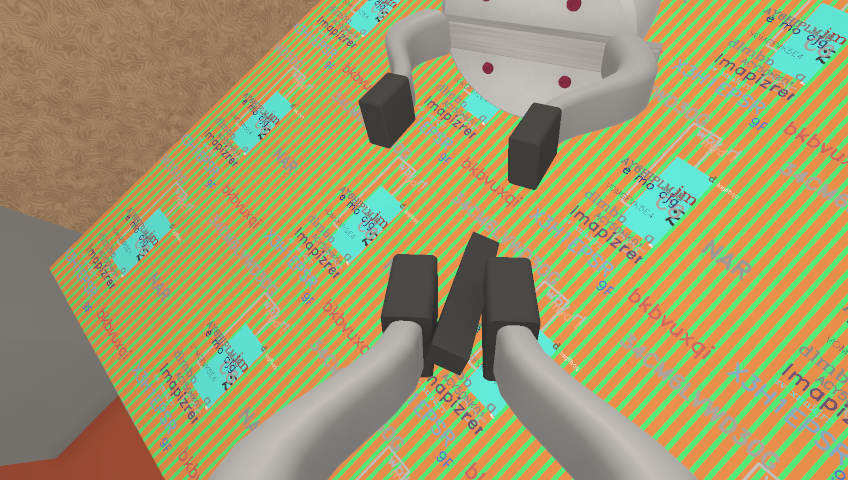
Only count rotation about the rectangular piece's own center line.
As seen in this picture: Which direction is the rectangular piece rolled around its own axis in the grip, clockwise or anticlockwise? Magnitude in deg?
19 degrees clockwise
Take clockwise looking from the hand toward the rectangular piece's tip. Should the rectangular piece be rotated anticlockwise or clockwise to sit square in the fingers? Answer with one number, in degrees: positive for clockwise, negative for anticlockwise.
-19
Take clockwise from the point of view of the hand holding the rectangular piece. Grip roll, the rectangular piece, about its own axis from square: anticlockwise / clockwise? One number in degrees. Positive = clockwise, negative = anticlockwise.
19
